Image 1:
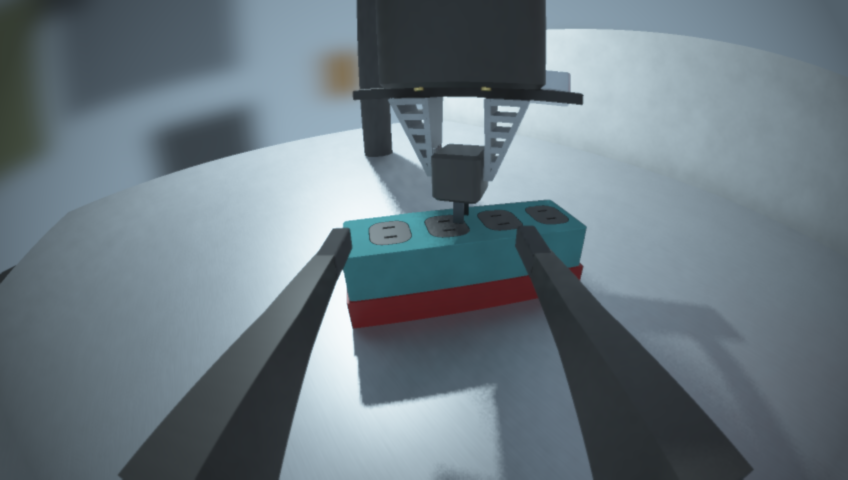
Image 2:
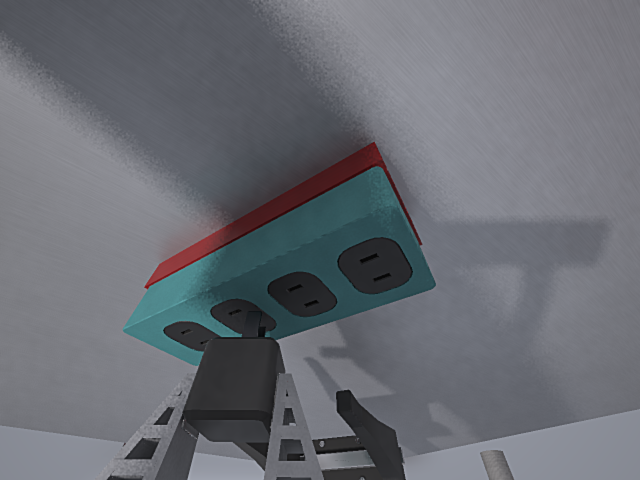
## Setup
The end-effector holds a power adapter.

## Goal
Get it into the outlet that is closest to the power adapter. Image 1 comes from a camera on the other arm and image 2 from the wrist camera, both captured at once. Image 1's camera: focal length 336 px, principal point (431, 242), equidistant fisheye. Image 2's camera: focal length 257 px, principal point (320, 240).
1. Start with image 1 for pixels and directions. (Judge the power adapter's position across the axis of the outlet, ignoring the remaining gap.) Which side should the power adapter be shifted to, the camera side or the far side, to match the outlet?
The camera side, 2.3 mm.
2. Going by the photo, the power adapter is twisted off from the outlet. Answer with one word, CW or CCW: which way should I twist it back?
CCW
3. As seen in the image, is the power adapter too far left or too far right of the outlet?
Too far right
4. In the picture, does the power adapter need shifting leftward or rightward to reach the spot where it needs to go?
It needs shifting leftward.
